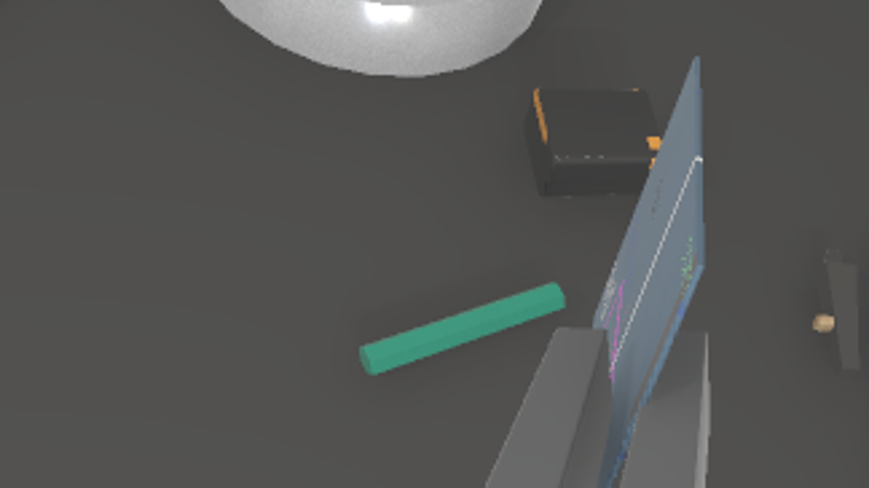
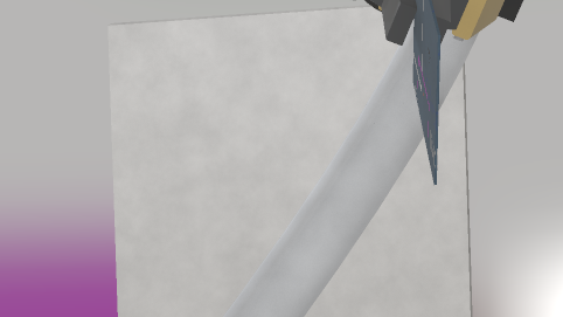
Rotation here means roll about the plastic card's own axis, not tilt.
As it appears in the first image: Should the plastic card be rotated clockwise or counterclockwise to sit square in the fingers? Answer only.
Counterclockwise
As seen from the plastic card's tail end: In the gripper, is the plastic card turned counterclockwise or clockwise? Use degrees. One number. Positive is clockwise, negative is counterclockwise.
22
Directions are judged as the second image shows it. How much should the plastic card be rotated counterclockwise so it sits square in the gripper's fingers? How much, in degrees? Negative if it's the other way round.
-22
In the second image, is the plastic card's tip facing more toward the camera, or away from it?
Toward
